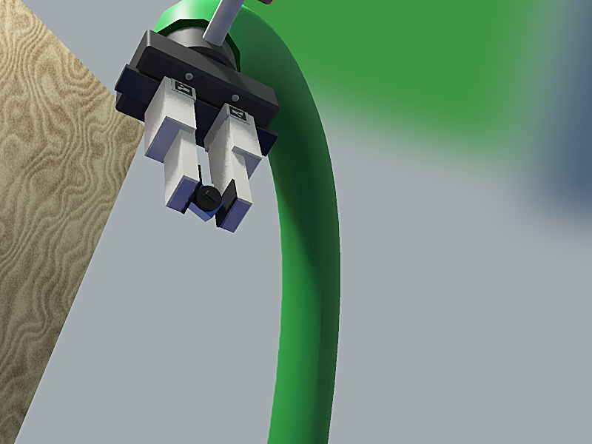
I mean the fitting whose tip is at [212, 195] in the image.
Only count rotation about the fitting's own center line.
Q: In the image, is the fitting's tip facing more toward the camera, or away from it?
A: Toward

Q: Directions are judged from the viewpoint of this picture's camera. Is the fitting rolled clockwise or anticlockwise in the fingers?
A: Clockwise

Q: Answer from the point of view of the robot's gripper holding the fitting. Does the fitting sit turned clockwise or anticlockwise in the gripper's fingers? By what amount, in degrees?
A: 19° anticlockwise
